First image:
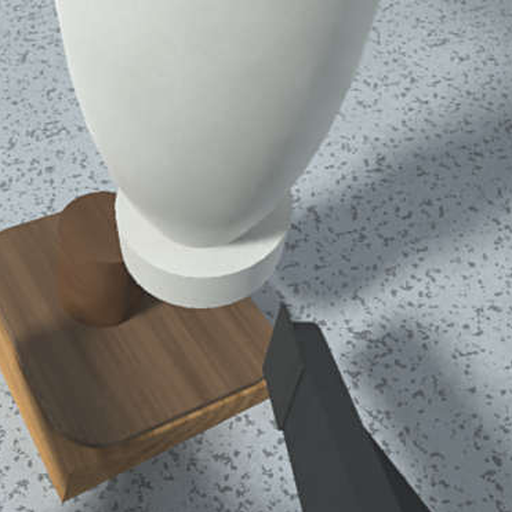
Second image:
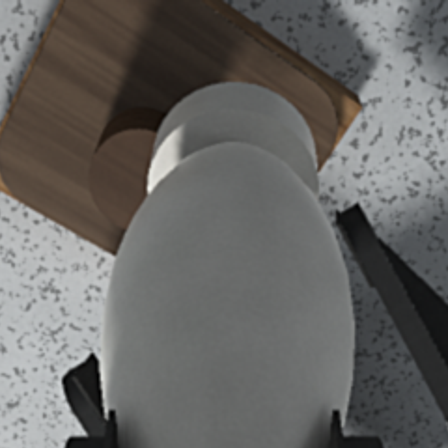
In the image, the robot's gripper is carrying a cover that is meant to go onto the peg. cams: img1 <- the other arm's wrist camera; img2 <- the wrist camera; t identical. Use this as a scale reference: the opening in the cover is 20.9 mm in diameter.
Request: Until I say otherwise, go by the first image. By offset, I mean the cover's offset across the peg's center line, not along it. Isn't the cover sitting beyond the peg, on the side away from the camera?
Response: No

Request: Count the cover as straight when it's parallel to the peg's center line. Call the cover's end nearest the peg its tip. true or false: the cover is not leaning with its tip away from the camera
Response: false

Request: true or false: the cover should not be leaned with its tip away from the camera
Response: true

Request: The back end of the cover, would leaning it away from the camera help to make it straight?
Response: Yes

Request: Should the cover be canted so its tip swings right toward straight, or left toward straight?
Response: Left

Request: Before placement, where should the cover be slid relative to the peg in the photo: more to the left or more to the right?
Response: It should be slid more to the left.

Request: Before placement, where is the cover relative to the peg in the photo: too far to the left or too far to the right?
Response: It's too far to the right.

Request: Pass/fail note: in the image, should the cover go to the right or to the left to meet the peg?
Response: To the left
